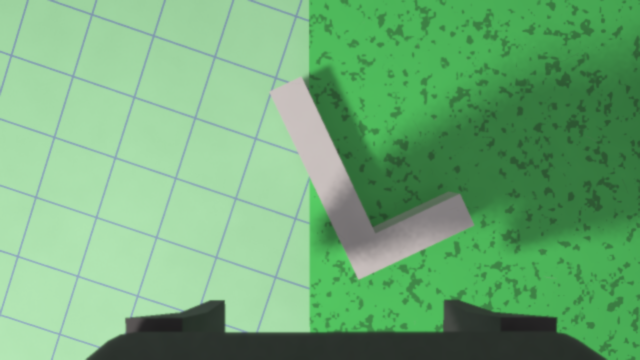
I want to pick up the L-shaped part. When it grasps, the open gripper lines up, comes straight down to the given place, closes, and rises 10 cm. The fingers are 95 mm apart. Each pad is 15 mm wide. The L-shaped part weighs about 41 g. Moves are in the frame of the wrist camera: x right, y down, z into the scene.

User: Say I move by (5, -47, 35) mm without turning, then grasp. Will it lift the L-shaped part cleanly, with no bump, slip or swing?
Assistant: No.

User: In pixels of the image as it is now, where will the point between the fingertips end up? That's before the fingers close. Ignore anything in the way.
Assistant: (341, 202)
